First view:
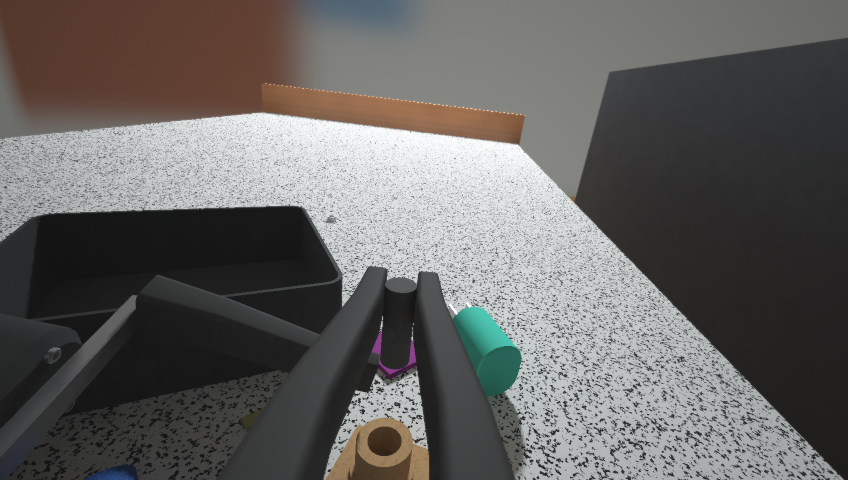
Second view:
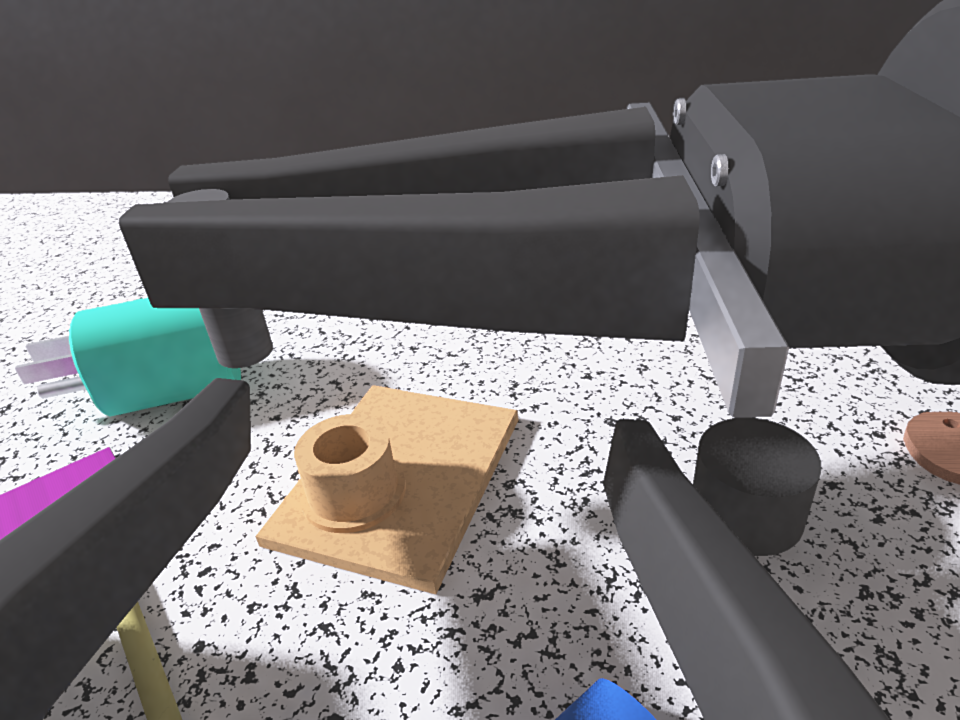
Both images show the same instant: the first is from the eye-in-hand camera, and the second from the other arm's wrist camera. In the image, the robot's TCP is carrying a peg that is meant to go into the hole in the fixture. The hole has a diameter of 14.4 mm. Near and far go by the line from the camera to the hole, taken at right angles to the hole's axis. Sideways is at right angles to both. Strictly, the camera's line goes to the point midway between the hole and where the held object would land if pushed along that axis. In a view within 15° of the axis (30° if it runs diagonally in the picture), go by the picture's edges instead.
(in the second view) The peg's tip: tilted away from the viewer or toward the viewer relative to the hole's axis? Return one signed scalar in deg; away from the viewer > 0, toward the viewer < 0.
0.4

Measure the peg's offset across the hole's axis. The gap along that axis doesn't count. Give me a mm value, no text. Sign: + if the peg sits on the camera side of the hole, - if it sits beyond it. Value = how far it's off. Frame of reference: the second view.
-7.9

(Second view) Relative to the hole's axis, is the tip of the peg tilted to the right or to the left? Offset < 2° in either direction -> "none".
none

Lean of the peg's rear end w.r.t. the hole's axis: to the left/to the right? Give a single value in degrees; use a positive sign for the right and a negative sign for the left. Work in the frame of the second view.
-0.1

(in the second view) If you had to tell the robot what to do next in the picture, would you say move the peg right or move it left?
I'd say move it right.

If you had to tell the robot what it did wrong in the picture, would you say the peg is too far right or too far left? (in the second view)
I'd say it's too far left.
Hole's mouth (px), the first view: (384, 440)
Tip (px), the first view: (394, 359)
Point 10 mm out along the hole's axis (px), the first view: (386, 423)
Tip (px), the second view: (245, 352)
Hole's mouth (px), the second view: (341, 444)
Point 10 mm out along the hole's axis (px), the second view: (333, 413)
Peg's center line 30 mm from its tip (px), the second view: (206, 232)
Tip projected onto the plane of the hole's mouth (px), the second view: (275, 443)
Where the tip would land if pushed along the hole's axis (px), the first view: (390, 408)
